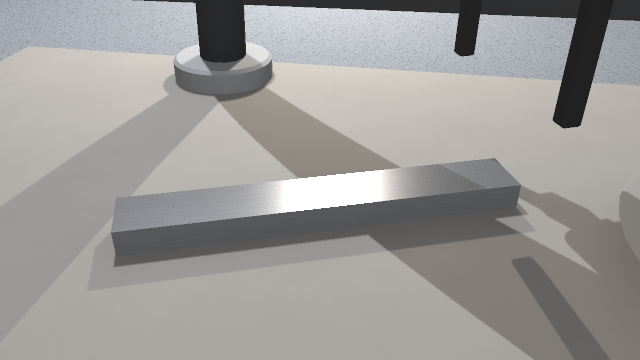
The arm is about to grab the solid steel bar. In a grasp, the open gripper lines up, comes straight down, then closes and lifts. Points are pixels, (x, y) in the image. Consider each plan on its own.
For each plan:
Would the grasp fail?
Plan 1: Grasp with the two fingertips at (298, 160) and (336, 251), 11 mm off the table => No.
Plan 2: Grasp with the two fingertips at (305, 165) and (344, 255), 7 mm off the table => No.
